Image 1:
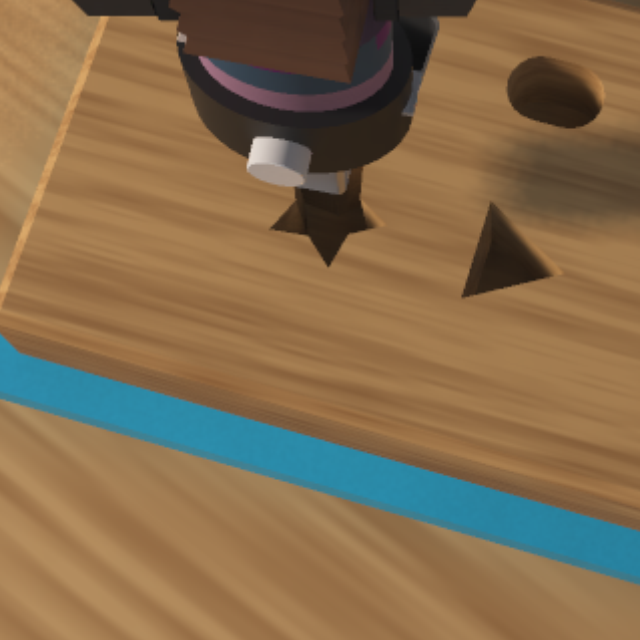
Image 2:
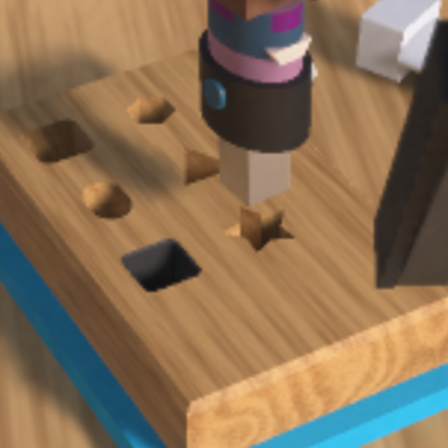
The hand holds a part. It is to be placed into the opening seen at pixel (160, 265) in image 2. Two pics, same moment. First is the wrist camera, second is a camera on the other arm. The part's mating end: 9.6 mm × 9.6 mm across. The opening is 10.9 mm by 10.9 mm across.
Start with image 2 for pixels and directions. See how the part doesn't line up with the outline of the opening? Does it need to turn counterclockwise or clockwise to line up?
clockwise

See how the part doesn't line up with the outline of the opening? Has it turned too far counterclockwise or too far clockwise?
counterclockwise

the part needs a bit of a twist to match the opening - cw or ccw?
cw

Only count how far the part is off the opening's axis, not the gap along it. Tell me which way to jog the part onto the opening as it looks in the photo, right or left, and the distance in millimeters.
Left, 16.8 millimeters

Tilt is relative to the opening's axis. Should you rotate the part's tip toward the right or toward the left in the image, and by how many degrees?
Toward the left, 2°

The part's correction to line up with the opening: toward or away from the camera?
Toward

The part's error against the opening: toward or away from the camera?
Away
